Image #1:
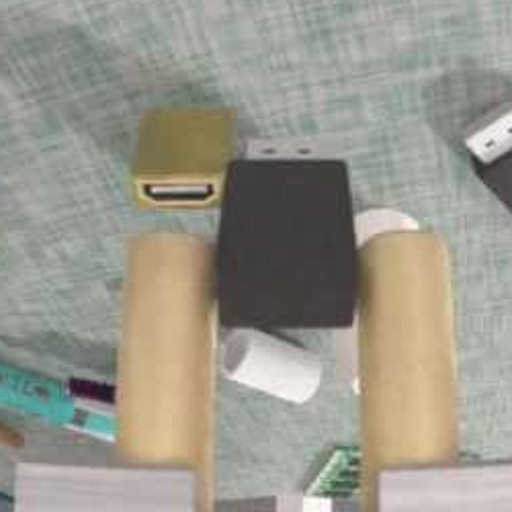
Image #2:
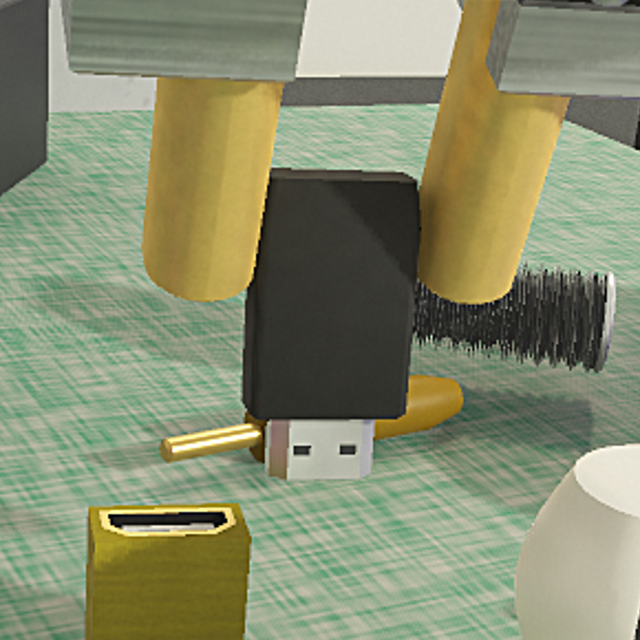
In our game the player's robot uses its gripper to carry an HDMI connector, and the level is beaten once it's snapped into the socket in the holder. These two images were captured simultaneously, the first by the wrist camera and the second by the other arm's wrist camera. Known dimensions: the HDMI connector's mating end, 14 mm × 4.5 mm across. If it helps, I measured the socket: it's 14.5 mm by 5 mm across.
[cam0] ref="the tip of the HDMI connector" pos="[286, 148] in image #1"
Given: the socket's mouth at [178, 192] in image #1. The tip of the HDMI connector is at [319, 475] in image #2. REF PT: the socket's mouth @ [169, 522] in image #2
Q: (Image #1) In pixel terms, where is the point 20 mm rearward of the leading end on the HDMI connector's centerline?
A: [286, 218]
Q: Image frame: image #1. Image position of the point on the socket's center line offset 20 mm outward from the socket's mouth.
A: [166, 270]
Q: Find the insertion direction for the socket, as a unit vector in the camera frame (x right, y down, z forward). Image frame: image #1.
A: [0.00, -0.77, 0.64]
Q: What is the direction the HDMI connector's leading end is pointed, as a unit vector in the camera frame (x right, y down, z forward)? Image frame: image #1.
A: [0.00, -0.70, 0.71]
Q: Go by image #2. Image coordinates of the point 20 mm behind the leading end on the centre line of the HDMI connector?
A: [328, 329]
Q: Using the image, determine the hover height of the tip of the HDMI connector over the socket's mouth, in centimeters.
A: 0.04 cm
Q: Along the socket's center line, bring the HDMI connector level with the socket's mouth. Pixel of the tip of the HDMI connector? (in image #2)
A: [318, 477]
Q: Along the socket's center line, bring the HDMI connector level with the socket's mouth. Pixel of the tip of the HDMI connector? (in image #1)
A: [286, 147]
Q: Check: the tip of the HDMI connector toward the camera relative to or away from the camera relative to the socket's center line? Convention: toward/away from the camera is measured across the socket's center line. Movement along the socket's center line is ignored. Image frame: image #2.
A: Away
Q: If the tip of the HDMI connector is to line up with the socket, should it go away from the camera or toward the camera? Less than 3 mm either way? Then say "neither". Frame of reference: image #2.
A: Toward
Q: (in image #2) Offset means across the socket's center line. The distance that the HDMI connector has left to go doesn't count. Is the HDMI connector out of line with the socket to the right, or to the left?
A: right
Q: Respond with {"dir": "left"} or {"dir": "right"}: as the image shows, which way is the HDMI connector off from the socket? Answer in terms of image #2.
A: {"dir": "right"}
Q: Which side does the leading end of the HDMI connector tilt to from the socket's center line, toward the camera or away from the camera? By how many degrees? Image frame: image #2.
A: Toward, 5.8 deg
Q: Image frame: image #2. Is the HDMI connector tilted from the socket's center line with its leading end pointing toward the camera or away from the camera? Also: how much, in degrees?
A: Toward, 5.8 deg
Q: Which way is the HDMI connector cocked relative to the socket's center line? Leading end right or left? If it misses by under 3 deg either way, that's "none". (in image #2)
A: none
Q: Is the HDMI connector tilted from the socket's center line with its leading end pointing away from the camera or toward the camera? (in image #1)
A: Away
